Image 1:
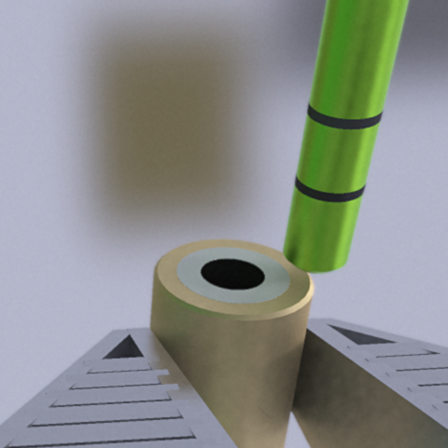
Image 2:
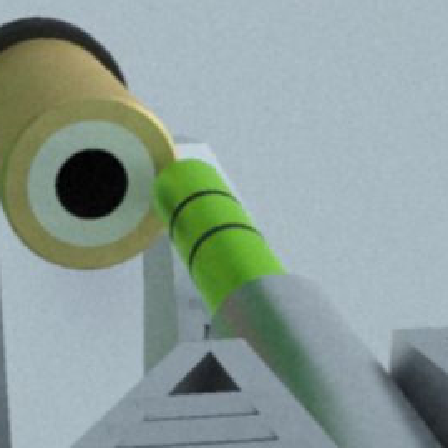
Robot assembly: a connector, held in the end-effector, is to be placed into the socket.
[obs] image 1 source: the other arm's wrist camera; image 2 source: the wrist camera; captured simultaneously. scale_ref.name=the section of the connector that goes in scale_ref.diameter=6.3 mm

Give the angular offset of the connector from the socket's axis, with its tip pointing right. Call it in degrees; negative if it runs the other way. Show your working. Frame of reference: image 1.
Tip at [313, 261]
20 mm back along its center line: [351, 77]
If it were straight, that would be at [348, 70]
The difference has a component of 2.9 px right
At about 11.93 px/mm, that's 2.9 / 11.93 = 0.2 mm
Its back end leans asin(0.2 / 20) = 1° that way, so its tip points left
Answer: -1

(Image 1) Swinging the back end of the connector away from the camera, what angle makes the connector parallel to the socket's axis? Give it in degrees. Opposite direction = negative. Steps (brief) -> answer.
If it were straight, the connector would be seen about 61° from end-on
It's seen about 56° from end-on
Its back end leans 61 - 56 = 5° closer to the camera, so its tip points farther from the camera
Answer: 5

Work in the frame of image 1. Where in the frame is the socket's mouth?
[232, 274]

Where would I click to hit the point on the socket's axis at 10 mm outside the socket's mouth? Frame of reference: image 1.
[243, 186]

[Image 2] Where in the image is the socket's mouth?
[91, 184]

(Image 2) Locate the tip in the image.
[185, 189]

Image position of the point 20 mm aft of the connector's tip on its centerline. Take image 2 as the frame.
[240, 279]

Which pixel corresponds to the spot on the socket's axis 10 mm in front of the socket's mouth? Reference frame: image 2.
[112, 214]

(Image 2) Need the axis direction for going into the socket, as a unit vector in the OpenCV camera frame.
[-0.08, -0.27, 0.96]

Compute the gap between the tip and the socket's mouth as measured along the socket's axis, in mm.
1.4

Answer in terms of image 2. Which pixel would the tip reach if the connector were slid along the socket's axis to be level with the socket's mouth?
[182, 185]

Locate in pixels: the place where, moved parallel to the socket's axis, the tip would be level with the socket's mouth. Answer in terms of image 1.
[311, 273]
